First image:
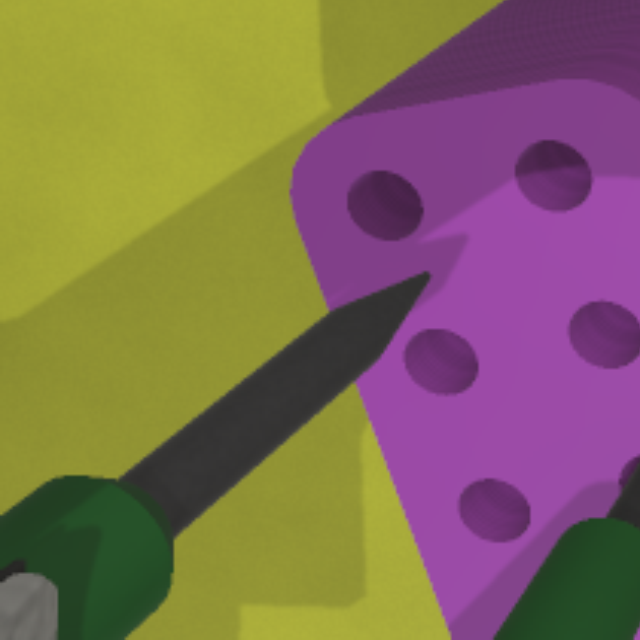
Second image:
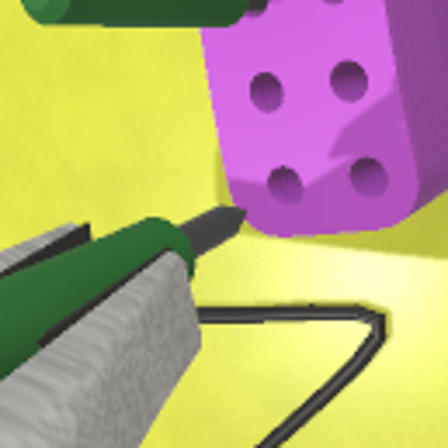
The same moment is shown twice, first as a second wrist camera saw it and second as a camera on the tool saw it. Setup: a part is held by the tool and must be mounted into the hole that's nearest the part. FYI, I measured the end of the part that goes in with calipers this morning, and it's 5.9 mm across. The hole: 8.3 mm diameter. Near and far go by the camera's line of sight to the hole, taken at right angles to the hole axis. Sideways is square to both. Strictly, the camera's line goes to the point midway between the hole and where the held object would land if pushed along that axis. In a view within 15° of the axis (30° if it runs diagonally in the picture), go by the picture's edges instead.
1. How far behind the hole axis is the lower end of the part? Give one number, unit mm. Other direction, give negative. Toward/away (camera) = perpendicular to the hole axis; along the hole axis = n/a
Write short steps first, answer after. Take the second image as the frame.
The second image: tip at [245, 210], hole at [285, 186]
The first image: tip at [427, 275], hole at [553, 176]
Let g be the gap along the axis, d the offset away from the second image's camera, and s the offset downward in the second image
s ≈ 1.6 mm
In the second image it looks 8.9 mm out along the axis: 0.51 g + 0.86 d - 0.01 s = 8.9
In the first image it looks 12.5 mm out along the axis: 0.65 g - 0.72 d - 0.25 s = 12.5
Solving: g = 18.9 mm, d = -0.8 mm
Answer: -0.8
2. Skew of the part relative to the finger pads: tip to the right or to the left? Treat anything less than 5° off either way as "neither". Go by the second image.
left
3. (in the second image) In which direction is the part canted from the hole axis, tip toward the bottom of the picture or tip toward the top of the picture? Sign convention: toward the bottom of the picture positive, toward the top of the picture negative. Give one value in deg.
-3
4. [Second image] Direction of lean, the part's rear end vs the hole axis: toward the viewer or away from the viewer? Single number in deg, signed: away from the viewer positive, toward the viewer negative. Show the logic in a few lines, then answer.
If it were straight, the part would be seen about 34° from end-on
It's seen about 29° from end-on
Its rear end leans 34 - 29 = 5° toward the viewer, so its tip points away from the viewer
Answer: -5
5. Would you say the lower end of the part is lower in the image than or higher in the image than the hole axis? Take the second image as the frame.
lower
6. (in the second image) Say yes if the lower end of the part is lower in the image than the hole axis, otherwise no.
yes
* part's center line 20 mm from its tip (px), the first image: [239, 431]
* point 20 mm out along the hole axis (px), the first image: [437, 293]
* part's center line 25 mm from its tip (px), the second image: [181, 244]
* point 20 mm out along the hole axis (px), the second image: [235, 205]
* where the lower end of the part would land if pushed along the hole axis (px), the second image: [292, 192]
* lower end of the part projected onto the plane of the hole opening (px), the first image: [538, 167]
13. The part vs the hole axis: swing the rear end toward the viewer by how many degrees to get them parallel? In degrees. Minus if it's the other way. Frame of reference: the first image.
+4
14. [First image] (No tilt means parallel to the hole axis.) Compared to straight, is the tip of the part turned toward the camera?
Yes
